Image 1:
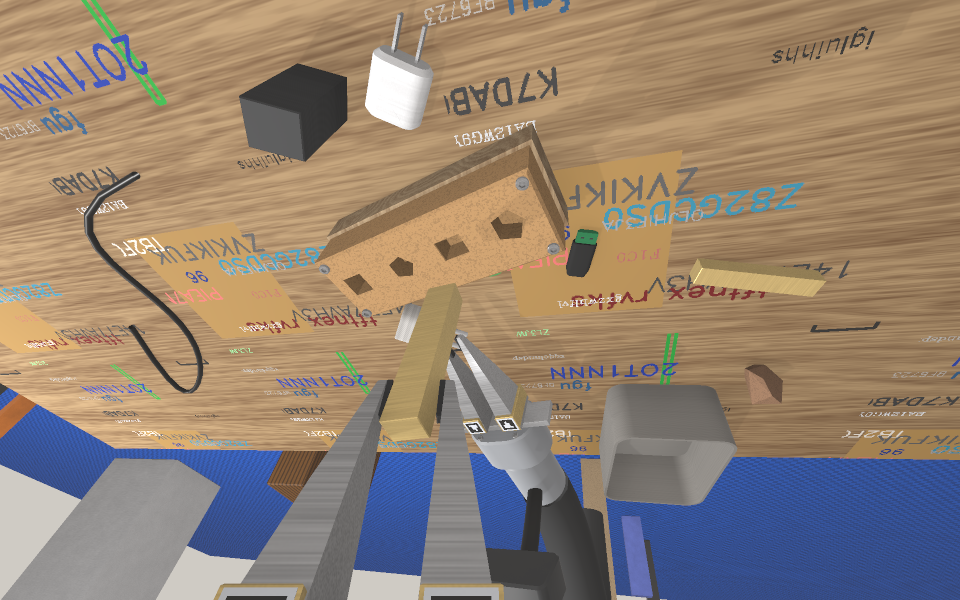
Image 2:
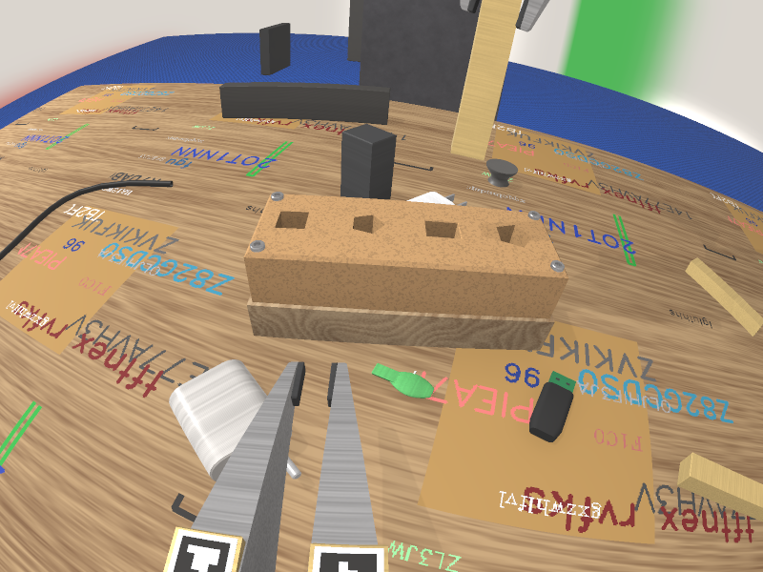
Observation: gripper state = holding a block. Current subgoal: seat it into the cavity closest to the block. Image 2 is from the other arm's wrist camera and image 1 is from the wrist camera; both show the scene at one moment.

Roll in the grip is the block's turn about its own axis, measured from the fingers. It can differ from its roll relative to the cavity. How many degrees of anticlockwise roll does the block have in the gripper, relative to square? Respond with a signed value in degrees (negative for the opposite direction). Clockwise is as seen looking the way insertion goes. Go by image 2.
+18
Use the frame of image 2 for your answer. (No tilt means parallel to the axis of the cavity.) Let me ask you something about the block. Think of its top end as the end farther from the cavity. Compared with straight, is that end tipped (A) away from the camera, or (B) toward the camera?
A
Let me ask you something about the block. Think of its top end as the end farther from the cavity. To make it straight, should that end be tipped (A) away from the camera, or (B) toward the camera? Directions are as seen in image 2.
B
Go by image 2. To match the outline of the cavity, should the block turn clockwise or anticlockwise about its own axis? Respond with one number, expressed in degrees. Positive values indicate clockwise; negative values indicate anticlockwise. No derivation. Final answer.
-9
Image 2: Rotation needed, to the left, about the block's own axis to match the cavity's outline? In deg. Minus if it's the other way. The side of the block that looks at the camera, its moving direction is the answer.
-9
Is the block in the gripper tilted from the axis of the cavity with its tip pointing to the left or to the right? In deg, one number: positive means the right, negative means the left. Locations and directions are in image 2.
-3
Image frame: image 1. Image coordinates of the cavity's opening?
[452, 248]
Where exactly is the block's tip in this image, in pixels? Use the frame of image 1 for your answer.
[445, 294]
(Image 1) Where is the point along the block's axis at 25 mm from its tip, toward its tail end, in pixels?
[436, 324]
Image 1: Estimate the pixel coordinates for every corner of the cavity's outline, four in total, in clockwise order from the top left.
[434, 244], [458, 234], [469, 252], [446, 261]
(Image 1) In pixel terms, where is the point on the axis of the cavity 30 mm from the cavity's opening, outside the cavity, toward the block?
[442, 280]
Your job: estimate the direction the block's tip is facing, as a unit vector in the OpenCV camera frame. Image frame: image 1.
[0.11, -0.60, 0.79]
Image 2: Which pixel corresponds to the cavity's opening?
[443, 229]
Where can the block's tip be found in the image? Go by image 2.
[467, 153]
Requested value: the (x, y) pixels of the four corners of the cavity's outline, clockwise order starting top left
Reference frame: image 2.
[425, 220], [457, 222], [461, 238], [427, 235]
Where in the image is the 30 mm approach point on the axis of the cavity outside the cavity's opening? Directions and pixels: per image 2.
[453, 176]
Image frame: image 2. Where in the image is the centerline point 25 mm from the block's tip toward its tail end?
[479, 99]
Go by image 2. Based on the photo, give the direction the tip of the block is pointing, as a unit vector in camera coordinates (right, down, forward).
[-0.14, 0.79, 0.59]
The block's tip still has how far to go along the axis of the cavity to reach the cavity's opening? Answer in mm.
42 mm
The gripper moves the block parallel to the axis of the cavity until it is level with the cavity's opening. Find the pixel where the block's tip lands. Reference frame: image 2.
[451, 230]
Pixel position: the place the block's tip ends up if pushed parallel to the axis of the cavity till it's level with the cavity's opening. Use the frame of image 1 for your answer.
[458, 246]
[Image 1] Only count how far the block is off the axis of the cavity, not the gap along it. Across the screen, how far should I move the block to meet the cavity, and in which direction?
3 mm to the left
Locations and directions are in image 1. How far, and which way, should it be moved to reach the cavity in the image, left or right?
3 mm left
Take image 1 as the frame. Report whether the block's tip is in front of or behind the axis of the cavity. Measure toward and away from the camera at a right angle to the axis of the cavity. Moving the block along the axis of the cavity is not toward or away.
in front
